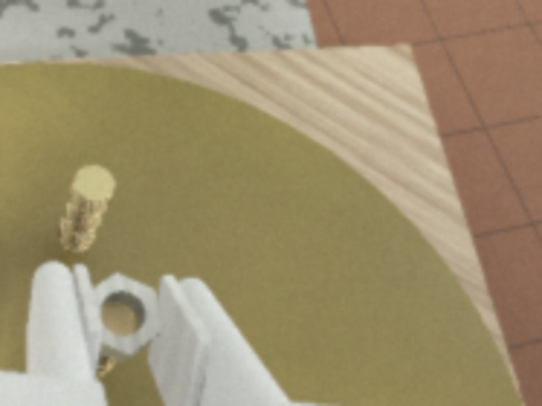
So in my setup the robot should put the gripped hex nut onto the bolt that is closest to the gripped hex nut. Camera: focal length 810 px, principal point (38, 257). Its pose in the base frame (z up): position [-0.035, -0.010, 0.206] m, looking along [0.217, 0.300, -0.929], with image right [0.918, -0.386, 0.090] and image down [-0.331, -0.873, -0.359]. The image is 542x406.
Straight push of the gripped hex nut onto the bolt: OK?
Yes. It's lined up and straight, so guide it straight on.
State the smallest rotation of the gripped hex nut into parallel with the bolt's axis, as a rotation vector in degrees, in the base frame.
[0, 0, 0]
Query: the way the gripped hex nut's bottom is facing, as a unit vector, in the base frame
[0.00, 0.00, -1.00]
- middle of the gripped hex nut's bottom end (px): (115, 324)
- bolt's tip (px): (115, 324)
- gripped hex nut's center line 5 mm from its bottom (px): (120, 316)
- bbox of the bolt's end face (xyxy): [94, 304, 136, 344]
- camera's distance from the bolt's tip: 14.8 cm
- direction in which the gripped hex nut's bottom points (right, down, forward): [-0.09, 0.36, 0.93]
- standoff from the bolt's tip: 0.2 mm
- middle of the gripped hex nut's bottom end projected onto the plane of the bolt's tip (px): (115, 324)
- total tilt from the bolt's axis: 0.1°
